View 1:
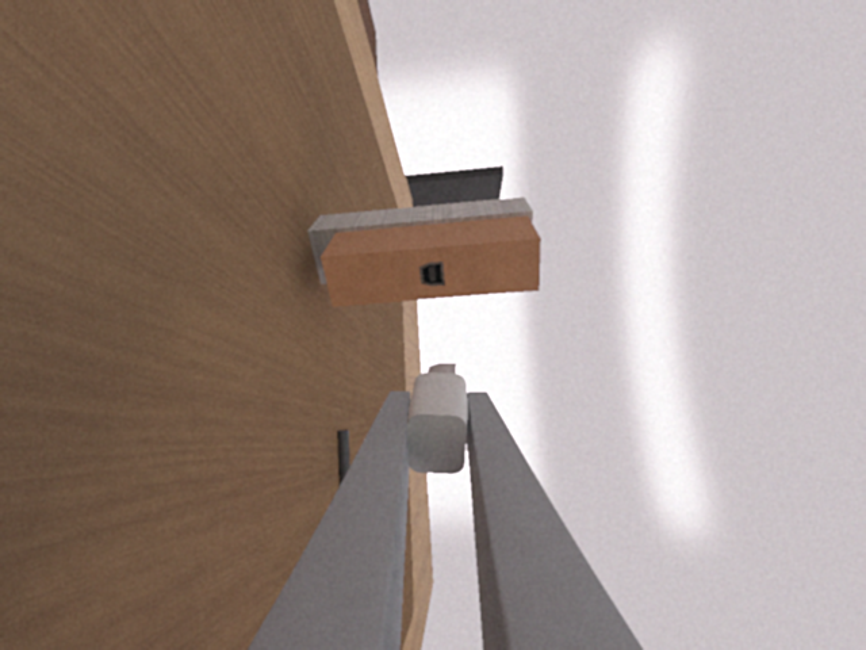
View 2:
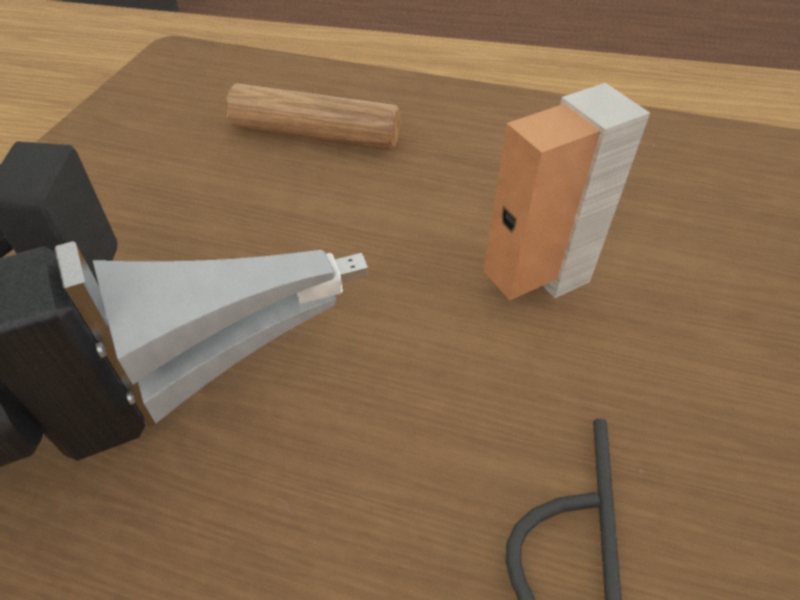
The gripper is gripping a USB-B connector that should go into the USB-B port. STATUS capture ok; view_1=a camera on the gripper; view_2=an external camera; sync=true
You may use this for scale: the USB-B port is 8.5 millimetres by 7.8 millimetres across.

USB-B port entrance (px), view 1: (432, 274)
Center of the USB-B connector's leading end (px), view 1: (442, 376)
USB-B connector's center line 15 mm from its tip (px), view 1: (439, 406)
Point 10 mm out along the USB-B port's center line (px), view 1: (431, 285)
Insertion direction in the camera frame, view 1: [0.02, -0.51, 0.86]
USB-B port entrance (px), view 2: (508, 220)
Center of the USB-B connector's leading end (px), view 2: (365, 265)
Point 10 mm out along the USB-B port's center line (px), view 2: (490, 227)
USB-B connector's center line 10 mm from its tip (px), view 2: (341, 271)
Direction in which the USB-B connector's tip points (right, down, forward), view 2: [0.95, -0.26, 0.19]
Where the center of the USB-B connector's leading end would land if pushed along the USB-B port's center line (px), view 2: (507, 210)
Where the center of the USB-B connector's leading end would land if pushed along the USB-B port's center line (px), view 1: (442, 268)
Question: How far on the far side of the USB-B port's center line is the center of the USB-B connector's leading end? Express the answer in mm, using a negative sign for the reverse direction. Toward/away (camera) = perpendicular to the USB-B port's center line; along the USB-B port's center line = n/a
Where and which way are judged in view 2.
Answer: -1.9
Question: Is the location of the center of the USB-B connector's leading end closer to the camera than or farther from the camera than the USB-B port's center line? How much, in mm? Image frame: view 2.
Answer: 1.9 mm closer
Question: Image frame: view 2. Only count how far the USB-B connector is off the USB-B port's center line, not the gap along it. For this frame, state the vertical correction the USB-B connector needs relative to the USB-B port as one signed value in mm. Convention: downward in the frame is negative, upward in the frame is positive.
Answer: -4.5 mm
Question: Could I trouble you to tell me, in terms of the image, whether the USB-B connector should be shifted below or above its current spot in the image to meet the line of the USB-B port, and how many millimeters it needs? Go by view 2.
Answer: Below, 4.5 mm
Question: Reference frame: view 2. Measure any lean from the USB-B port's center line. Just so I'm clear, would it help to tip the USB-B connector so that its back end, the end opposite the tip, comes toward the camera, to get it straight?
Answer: Yes
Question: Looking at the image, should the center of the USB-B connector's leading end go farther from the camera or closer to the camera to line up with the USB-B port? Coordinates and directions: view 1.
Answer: Farther
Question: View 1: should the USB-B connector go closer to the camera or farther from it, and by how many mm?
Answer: farther from the camera, 2.7 mm
